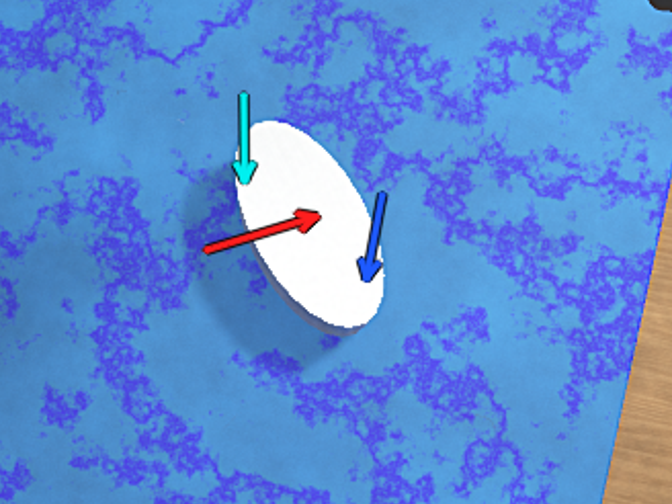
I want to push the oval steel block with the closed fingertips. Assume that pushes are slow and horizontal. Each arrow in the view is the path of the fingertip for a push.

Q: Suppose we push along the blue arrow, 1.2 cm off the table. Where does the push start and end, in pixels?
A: From [382, 194] to [366, 278]

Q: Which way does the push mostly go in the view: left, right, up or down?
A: down

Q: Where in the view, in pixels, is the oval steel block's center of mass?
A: [307, 233]

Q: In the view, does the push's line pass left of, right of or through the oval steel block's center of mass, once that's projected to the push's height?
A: Right of it

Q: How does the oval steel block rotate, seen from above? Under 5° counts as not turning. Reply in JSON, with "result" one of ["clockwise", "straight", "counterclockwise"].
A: {"result": "clockwise"}
